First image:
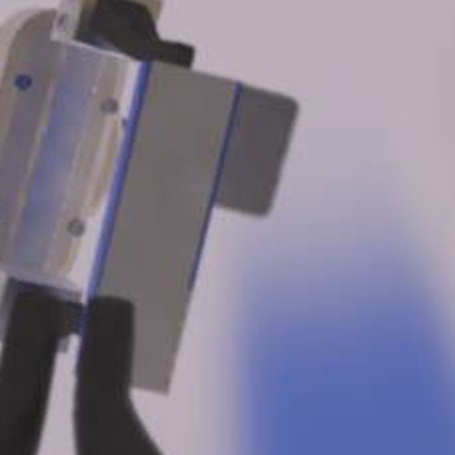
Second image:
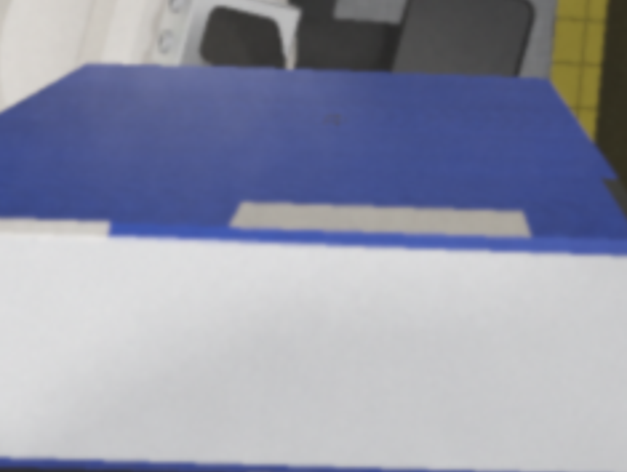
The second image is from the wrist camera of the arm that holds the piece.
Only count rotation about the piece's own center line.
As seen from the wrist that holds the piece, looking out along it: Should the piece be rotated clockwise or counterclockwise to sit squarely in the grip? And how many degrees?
Counterclockwise, 2°

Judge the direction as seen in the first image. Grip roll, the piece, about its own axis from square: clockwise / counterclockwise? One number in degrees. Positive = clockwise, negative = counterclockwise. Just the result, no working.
-2

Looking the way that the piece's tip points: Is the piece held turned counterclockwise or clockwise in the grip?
Clockwise

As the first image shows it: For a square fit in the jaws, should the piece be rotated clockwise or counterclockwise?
Clockwise
